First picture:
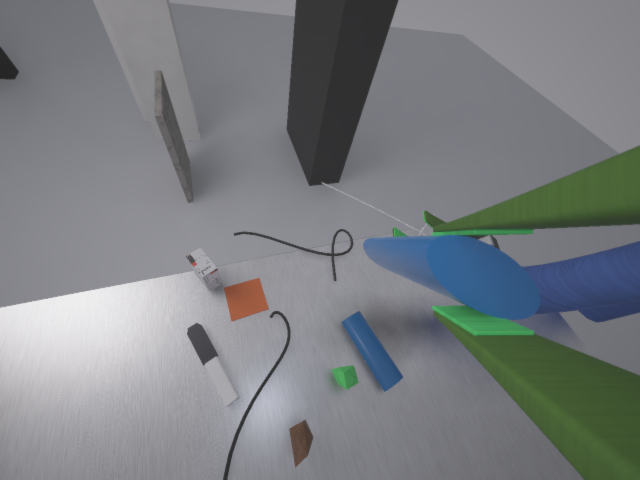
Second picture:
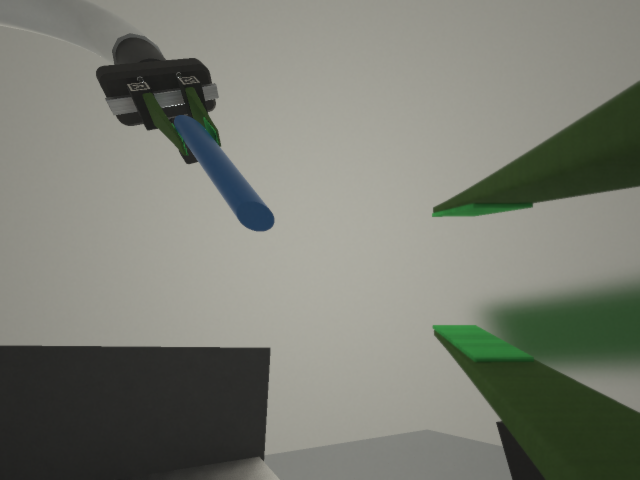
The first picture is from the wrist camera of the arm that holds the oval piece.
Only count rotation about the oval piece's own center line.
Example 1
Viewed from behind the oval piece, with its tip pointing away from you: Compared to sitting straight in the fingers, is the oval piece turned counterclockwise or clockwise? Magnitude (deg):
Clockwise, 31°

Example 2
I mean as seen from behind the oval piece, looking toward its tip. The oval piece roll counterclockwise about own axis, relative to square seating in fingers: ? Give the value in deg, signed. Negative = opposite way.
-31
